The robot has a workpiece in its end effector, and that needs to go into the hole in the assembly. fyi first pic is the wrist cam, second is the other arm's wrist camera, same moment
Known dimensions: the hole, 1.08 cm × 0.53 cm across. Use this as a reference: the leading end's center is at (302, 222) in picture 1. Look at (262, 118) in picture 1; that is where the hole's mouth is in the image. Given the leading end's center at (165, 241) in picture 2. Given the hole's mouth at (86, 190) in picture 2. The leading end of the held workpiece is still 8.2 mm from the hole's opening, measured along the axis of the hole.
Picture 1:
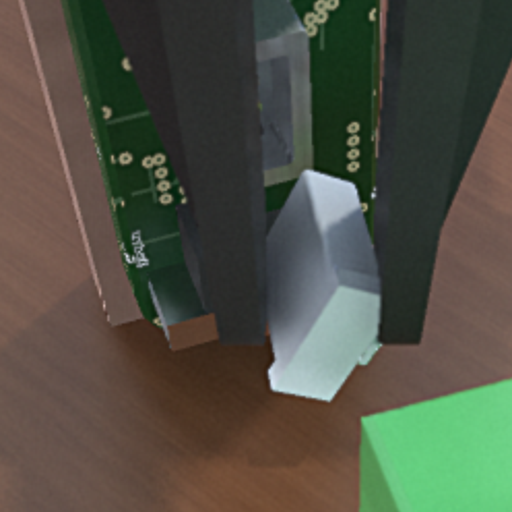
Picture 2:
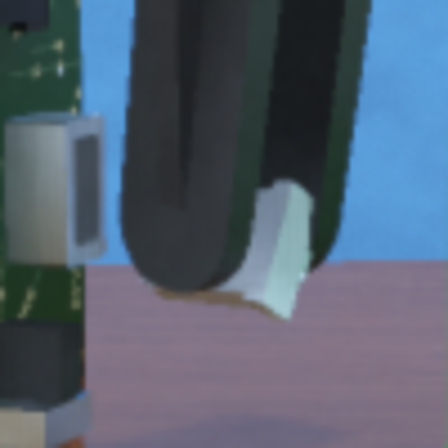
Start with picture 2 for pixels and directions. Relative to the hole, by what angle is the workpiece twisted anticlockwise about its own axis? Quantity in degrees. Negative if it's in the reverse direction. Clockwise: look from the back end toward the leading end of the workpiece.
-29
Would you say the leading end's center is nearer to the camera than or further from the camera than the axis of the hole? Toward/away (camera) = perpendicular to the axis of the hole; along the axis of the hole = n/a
further
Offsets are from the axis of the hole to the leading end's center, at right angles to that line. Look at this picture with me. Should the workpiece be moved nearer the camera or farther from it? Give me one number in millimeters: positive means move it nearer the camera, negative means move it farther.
+1.3 mm
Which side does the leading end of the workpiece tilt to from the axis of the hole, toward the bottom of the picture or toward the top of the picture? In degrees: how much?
up, 1 degree
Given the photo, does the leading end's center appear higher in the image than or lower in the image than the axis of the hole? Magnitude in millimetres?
lower, 4.4 mm
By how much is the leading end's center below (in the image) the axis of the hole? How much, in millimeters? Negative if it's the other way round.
4.4
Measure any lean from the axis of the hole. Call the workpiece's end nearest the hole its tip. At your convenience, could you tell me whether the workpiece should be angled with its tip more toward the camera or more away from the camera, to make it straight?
Toward
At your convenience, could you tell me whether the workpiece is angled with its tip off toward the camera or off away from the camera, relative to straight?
Away
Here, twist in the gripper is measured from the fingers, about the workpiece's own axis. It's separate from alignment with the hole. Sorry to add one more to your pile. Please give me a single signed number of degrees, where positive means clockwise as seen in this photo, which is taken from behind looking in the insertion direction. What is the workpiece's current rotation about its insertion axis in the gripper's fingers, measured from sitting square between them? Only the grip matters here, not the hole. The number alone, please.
27
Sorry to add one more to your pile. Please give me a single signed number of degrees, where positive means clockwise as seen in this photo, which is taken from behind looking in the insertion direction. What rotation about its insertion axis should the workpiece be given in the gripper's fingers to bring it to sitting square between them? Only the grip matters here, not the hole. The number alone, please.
-27
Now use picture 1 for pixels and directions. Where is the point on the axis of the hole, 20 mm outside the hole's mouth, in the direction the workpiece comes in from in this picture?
(342, 281)
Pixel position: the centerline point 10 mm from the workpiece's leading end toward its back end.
(324, 308)
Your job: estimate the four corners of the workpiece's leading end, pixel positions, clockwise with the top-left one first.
(303, 166), (356, 182), (301, 273), (251, 261)
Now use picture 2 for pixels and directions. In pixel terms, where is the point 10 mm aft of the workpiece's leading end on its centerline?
(252, 248)
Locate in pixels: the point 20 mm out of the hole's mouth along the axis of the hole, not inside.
(275, 201)
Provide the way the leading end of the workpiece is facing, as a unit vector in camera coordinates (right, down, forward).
[-0.83, -0.08, 0.55]
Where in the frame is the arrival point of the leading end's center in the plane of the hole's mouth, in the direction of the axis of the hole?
(89, 236)
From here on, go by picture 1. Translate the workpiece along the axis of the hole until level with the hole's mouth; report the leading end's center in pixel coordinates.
(272, 161)
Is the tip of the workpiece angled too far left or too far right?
Too far right
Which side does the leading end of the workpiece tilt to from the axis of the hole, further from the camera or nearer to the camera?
further
